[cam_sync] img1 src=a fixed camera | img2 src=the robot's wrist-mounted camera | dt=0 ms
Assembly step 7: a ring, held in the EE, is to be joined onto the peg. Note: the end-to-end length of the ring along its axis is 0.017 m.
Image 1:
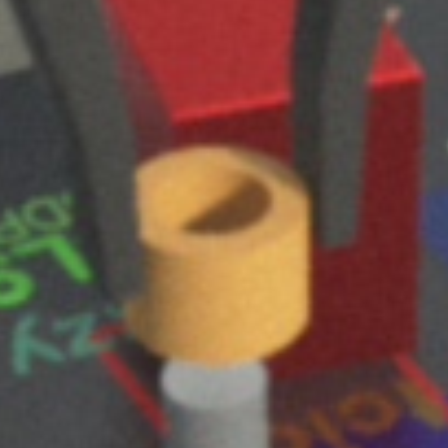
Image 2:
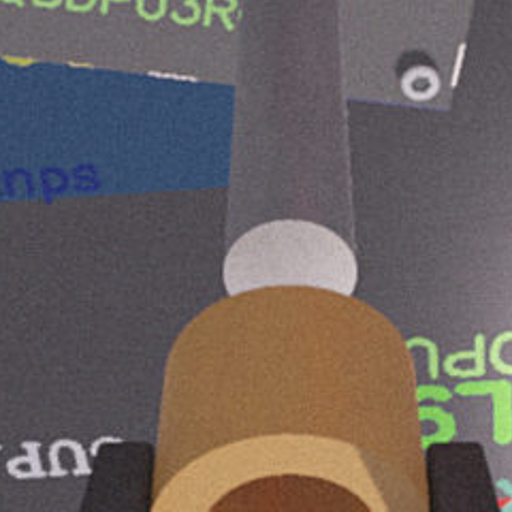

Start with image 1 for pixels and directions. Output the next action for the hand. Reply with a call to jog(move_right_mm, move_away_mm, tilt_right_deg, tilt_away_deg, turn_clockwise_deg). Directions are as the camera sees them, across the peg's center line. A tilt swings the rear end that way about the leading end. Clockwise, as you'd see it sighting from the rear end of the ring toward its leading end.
jog(-0.6, 1.6, 0, 0, 0)
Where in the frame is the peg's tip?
(214, 377)
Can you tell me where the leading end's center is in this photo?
(216, 309)
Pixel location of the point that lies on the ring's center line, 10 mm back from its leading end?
(214, 245)
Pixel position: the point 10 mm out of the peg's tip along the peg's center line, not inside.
(212, 315)
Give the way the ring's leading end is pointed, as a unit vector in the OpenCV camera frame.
[-0.08, 0.79, 0.60]
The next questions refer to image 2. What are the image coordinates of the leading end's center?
(290, 379)
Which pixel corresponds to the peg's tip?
(289, 273)
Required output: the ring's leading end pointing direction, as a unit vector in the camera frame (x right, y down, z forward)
[0.00, -0.42, 0.91]
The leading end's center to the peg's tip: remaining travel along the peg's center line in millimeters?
12.1 mm
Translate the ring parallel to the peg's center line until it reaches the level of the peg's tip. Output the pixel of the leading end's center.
(290, 287)
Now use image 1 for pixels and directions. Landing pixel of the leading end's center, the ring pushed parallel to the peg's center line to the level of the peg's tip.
(219, 384)
